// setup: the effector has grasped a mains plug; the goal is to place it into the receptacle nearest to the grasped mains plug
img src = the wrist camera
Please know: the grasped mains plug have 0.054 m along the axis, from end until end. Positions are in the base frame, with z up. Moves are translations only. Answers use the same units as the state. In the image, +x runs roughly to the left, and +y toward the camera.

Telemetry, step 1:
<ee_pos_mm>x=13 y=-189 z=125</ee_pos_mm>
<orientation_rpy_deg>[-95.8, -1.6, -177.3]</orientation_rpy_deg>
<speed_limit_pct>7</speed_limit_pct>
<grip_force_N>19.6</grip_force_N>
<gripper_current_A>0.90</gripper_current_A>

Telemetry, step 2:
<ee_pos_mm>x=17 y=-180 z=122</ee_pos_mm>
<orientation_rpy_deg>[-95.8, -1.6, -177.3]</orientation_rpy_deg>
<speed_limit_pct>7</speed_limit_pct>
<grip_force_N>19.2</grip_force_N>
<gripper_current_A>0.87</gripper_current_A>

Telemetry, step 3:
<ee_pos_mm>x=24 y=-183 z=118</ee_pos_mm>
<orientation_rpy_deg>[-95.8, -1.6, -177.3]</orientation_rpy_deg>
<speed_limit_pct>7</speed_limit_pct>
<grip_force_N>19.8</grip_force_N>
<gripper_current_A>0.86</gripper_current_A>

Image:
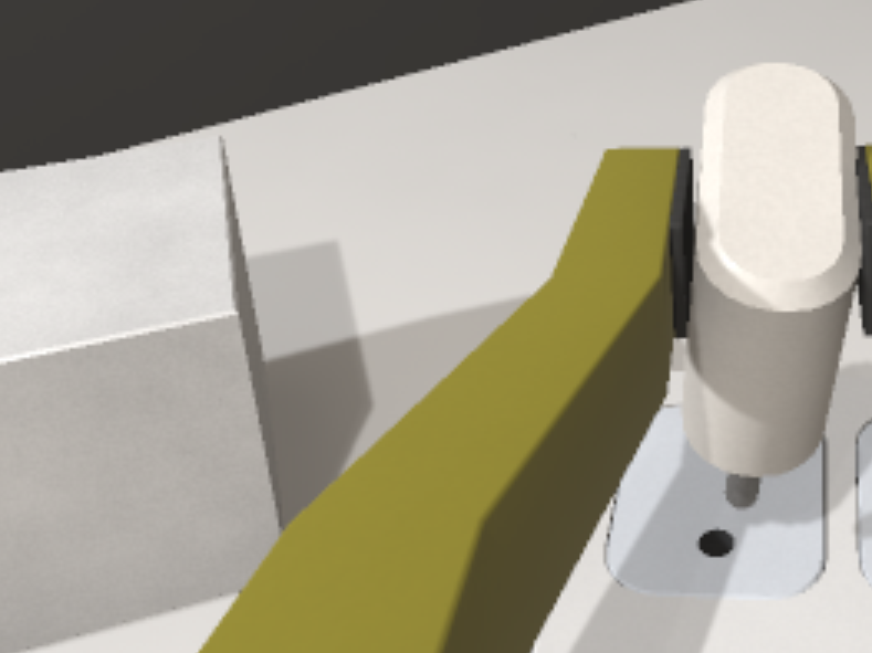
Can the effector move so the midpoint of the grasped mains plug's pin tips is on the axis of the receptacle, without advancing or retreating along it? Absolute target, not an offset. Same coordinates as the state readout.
x=27 y=-186 z=118

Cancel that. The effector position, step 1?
x=13 y=-189 z=125

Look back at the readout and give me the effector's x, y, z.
x=24 y=-183 z=118
